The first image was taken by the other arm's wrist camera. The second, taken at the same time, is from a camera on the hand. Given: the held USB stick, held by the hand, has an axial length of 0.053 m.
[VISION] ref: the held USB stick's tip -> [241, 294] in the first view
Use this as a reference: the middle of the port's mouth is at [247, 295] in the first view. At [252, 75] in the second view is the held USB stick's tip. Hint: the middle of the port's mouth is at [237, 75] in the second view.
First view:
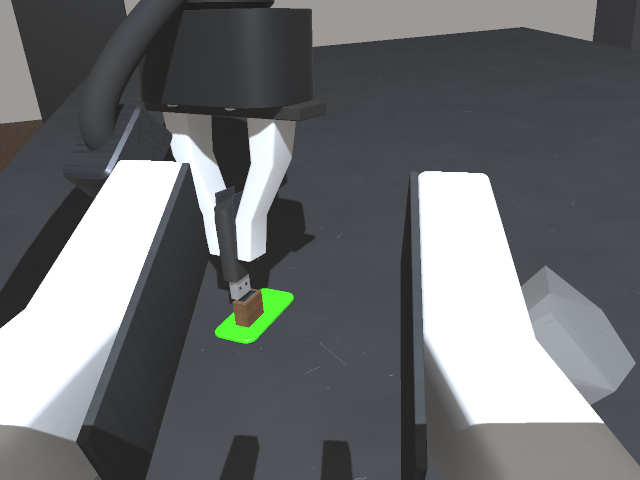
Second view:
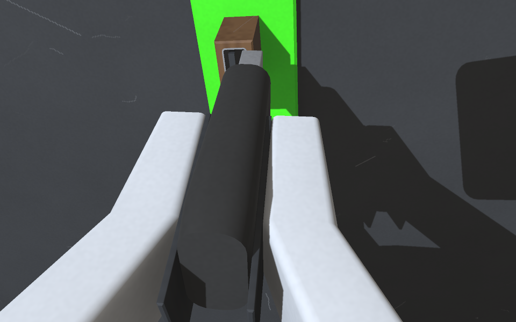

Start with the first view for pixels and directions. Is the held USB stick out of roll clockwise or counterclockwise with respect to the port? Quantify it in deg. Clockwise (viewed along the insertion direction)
4° clockwise
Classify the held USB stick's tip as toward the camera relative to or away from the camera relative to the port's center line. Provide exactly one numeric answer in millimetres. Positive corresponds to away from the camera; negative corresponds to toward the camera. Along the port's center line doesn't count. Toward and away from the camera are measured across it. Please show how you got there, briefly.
The first view: tip at [241, 294], port at [247, 295]
The second view: tip at [252, 75], port at [237, 75]
Let g be the gap along the axis, d the offset away from the first view's camera, and s the offset to the right in the first view
s ≈ -2.9 mm
In the first view it looks 1.2 mm out along the axis: 0.87 g + 0.49 d = 1.2
In the second view it looks 3.4 mm across the axis (right is positive): 0.82 d - 0.57 s = 3.4
Solving: g = 0.2 mm, d = 2.1 mm
Final answer: 2.1
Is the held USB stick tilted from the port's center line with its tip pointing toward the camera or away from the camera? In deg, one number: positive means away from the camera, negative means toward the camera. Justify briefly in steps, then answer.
If it were straight, the held USB stick would be seen about 61° from end-on
It's seen about 61° from end-on
Its rear end leans 61 - 61 = 0°
Final answer: 0
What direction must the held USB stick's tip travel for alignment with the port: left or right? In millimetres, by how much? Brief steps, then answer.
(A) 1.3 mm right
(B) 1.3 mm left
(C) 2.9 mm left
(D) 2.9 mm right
Tip at [241, 294], port at [247, 295]
Gap along the axis ≈ 0.2 mm
Pushed straight in, it lands at [241, 294]
Its miss has a component of 5.4 px left
Scale that way ≈ 1.87 px/mm
Offset = 5.4 / 1.87 = 2.9 mm
Final answer: D
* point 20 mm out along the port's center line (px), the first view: [242, 262]
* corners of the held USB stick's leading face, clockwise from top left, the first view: [231, 298], [244, 288], [251, 289], [238, 300]
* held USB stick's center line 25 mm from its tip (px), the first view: [235, 253]
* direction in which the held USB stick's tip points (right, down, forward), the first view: [0.07, 0.91, 0.42]
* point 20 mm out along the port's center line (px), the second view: [223, 125]
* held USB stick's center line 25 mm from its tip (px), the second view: [240, 142]
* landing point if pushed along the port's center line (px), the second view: [252, 74]
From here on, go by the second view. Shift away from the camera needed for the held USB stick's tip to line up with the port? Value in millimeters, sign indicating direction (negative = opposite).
1.0
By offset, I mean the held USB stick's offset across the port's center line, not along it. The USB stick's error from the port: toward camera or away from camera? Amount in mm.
Toward camera, 1.0 mm.
